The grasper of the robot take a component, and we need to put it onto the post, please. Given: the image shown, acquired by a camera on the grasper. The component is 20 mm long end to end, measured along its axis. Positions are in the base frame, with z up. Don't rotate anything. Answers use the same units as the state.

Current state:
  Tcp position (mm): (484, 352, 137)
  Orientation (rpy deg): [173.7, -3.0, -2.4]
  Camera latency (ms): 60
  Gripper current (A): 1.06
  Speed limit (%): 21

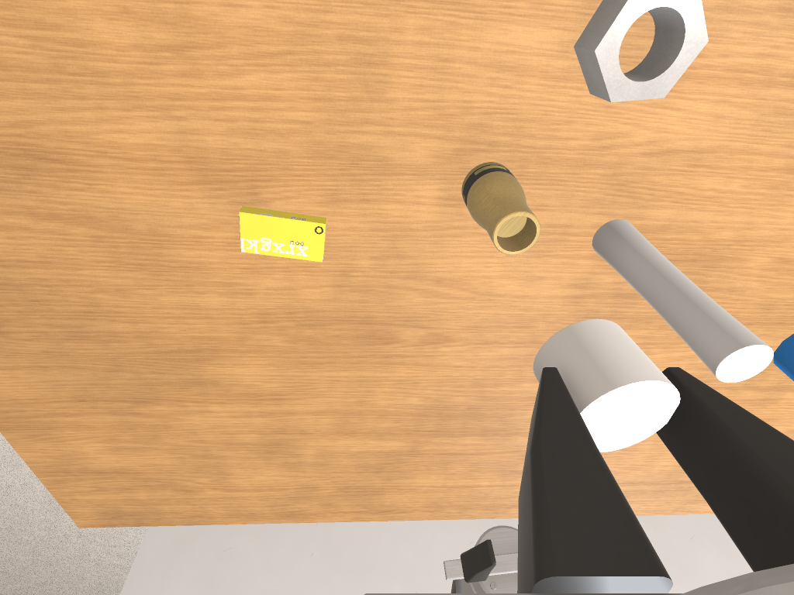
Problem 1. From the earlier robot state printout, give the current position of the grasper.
(484, 352, 137)

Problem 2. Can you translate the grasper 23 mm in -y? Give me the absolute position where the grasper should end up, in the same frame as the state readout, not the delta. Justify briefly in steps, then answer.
Now at (484, 352, 137)
Move by (0, -23, 0)
x: 484 + 0 = 484
y: 352 - 23 = 329
z: 137 + 0 = 137
Final answer: (484, 329, 137)

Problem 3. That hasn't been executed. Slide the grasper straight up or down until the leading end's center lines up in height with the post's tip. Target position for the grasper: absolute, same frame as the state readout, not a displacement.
(484, 352, 64)
